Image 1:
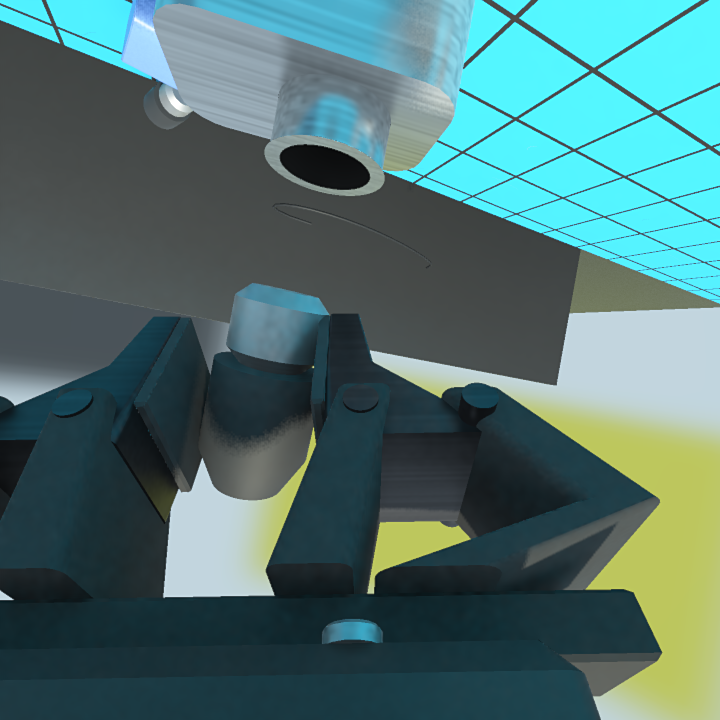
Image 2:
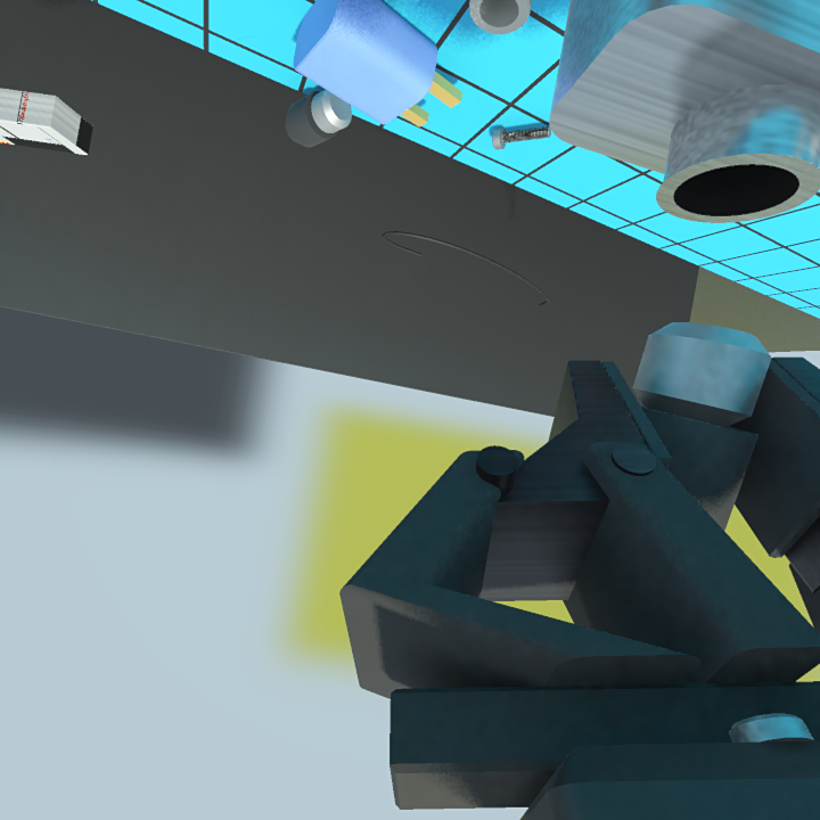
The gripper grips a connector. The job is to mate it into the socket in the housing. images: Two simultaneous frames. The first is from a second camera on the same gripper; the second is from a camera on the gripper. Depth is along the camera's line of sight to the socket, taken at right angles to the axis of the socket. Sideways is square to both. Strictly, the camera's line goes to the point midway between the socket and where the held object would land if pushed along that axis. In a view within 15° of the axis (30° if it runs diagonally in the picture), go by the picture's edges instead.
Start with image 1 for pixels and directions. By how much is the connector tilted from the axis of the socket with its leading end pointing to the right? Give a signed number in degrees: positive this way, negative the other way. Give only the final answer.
2
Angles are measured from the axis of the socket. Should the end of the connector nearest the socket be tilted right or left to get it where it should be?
left
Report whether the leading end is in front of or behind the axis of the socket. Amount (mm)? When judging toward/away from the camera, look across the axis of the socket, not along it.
4.3 mm in front
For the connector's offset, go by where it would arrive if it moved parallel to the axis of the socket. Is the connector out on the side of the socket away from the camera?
No
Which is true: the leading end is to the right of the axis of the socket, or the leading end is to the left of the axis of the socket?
left
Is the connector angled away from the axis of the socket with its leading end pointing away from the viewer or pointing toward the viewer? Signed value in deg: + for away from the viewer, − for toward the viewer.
-9
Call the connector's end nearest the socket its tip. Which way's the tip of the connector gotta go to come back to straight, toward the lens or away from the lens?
Away
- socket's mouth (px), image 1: (325, 169)
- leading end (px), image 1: (286, 290)
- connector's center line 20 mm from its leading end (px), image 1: (264, 396)
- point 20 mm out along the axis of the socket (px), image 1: (306, 272)
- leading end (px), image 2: (711, 330)
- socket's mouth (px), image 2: (732, 192)
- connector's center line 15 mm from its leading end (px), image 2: (681, 422)
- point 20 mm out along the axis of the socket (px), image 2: (711, 310)
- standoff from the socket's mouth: 24.7 mm
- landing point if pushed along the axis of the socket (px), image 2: (739, 176)
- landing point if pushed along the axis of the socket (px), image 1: (310, 154)
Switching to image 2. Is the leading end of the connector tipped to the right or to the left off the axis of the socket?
right
